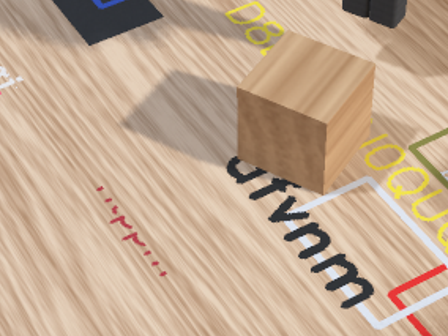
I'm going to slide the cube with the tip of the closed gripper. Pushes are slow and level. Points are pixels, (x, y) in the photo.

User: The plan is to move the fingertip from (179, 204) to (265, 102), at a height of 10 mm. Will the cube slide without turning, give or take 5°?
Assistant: No
